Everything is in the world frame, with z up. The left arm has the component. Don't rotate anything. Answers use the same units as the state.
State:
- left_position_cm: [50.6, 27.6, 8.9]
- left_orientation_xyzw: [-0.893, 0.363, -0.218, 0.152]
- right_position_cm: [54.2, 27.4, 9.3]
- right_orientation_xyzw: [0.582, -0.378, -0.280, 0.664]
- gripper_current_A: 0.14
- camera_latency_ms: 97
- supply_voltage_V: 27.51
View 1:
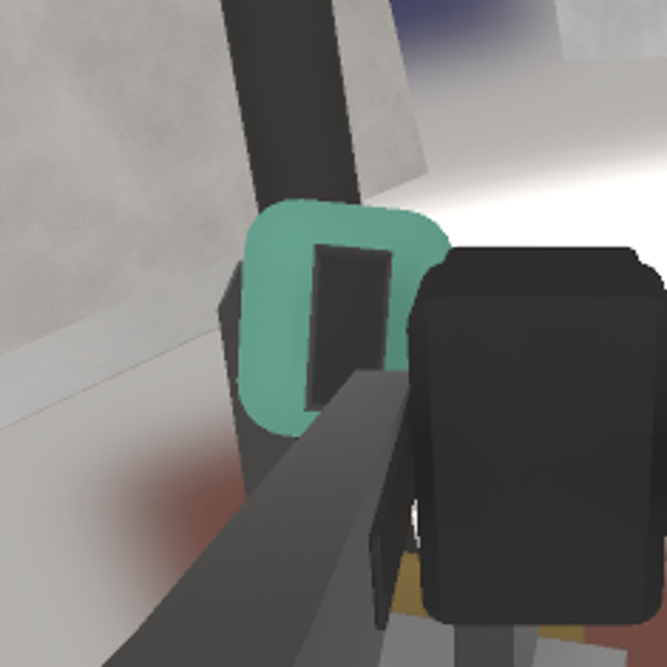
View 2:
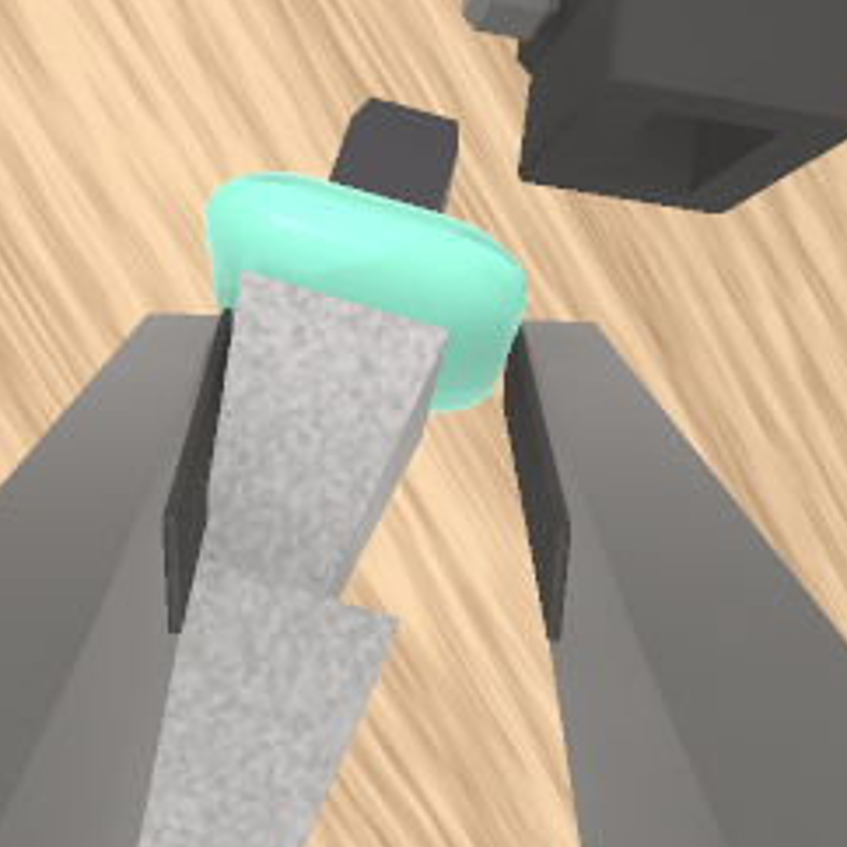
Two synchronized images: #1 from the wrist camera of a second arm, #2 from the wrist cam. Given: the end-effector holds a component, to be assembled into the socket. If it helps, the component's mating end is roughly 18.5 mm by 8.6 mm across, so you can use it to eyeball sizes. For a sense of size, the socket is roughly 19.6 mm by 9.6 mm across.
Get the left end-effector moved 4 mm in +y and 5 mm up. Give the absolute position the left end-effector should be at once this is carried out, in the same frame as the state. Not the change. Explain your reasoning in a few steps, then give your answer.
Now at [50.6, 27.6, 8.9]
Move by [0.0, 0.4, 0.5]
x: 50.6 + 0.0 = 50.6
y: 27.6 + 0.4 = 28.0
z: 8.9 + 0.5 = 9.4
Answer: [50.6, 28.0, 9.4]
